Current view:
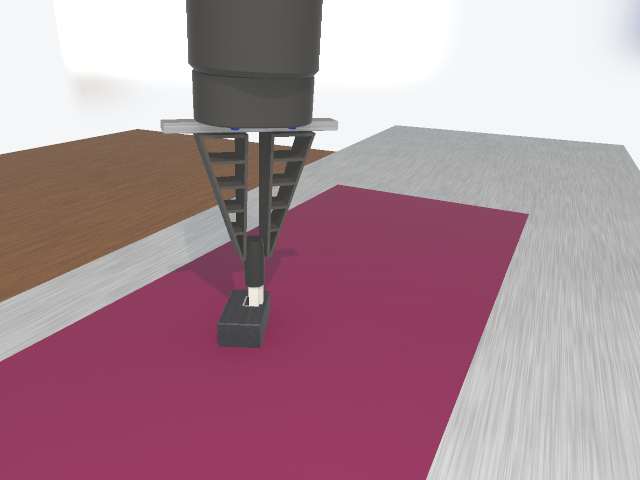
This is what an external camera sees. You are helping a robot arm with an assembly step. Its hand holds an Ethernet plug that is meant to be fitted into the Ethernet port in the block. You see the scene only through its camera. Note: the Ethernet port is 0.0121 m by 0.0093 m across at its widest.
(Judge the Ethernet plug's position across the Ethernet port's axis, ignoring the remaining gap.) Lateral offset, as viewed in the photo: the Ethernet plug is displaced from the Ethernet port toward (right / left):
Right
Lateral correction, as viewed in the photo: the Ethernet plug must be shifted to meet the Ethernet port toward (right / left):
Left
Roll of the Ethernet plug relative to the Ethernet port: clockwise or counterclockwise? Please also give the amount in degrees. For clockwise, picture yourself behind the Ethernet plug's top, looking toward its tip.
Hard to tell from this view: somewhere between 25.0° clockwise and 3.0° counterclockwise. A closer look or another angle would help.
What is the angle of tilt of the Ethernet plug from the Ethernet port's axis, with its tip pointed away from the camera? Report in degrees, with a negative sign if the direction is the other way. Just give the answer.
0.0
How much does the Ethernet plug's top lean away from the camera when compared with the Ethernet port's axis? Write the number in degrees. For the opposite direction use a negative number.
0.0
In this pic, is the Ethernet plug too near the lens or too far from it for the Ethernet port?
Too near
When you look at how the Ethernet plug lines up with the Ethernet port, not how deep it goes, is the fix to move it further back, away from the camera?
Yes
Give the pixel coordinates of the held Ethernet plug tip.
(255, 302)
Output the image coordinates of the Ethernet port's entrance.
(250, 301)
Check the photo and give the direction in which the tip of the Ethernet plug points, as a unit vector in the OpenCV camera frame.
[-0.02, 0.93, 0.37]
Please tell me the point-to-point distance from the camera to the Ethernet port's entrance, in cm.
35.3 cm
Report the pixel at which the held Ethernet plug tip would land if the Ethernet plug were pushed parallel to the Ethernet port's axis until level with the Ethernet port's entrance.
(255, 303)
